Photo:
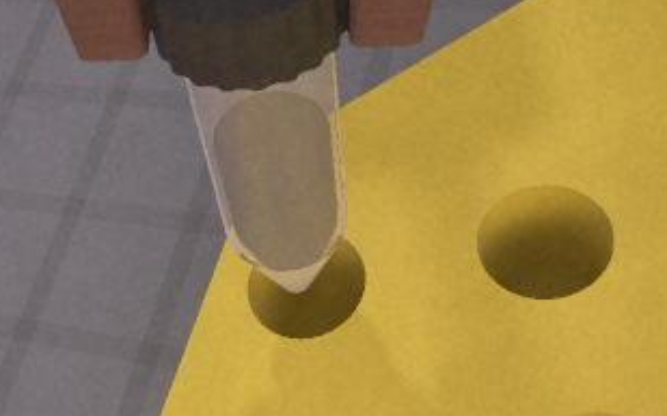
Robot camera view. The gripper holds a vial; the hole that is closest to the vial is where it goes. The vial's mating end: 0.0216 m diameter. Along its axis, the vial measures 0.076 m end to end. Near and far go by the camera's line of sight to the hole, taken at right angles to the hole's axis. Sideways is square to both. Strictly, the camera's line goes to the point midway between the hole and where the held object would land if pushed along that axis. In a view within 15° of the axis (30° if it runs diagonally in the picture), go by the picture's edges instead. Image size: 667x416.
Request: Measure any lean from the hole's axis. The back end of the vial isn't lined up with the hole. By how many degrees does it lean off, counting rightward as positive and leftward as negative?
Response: +11°
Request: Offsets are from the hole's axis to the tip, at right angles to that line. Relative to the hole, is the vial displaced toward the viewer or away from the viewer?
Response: Toward the viewer
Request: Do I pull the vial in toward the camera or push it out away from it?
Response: Push it out away from the camera, 4 mm.
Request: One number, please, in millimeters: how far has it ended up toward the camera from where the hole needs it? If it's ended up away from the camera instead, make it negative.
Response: +4 mm
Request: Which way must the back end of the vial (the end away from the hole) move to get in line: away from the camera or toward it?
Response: Toward it
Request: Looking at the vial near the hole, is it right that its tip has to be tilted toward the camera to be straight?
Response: No
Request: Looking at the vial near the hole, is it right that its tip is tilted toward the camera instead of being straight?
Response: Yes
